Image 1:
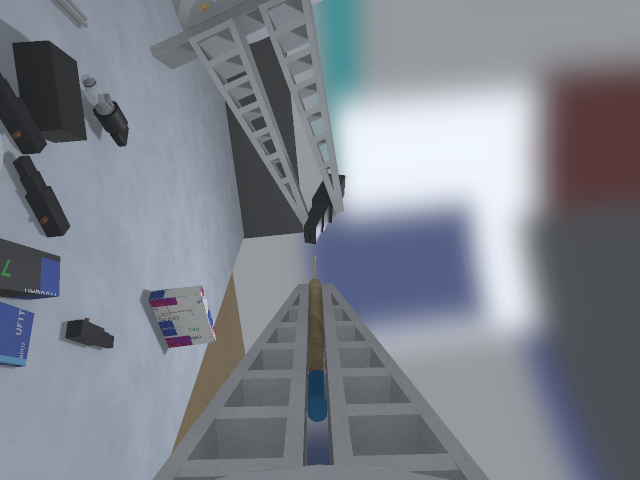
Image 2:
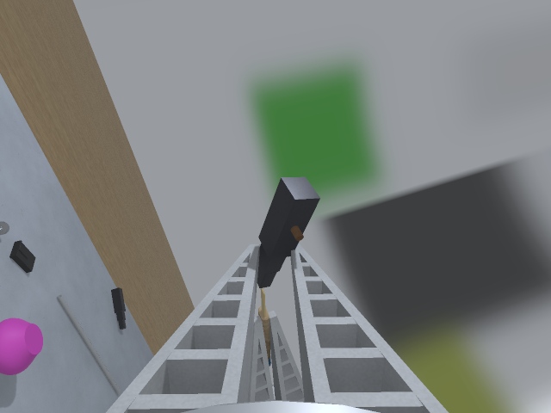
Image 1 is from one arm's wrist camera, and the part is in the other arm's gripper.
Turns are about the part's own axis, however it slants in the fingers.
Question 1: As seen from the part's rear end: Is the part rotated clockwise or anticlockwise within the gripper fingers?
Anticlockwise
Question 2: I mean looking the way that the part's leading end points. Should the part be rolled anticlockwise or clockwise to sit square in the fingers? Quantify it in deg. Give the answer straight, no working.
23.3° clockwise
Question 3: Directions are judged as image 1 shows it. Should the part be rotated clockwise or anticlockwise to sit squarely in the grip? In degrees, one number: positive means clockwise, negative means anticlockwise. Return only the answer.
-23.3
